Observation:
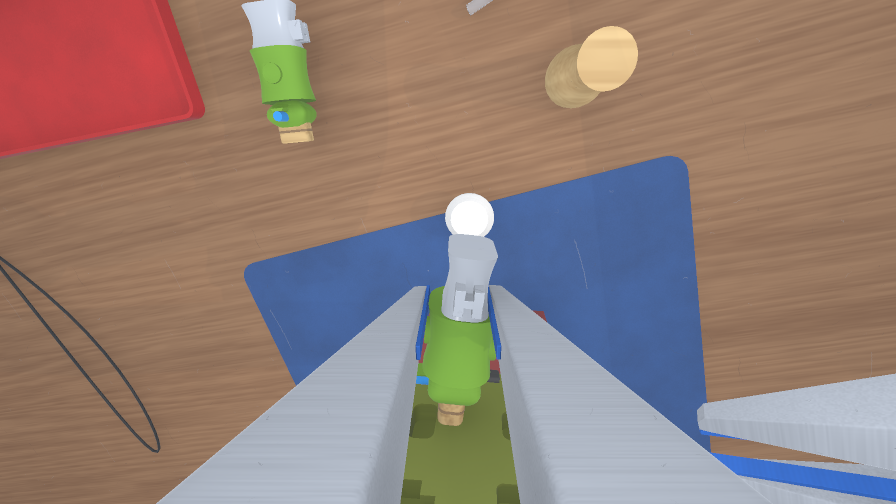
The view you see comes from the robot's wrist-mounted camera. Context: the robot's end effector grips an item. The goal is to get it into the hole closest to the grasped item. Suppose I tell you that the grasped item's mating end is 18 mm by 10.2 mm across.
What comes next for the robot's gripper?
Tilt the item's tail end 7 deg to the left, pivoting on its tip. Twist it 4 deg clockwise, as seen from its tail end. Move the item 11.2 mm to the left and 3.1 mm toward the viewer. Then push it straight in.
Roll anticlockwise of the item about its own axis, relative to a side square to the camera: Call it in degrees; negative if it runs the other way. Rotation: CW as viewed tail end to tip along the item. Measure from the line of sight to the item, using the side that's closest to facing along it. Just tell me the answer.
+5
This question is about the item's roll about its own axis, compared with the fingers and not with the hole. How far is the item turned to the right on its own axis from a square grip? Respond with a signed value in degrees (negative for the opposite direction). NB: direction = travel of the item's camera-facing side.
0
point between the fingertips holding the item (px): x=457, y=289
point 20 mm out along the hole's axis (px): x=421, y=379
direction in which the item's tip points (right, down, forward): [-0.11, 0.94, 0.33]
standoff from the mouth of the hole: 1.9 mm
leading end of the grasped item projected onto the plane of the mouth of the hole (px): x=450, y=412
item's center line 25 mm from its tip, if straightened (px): x=448, y=357
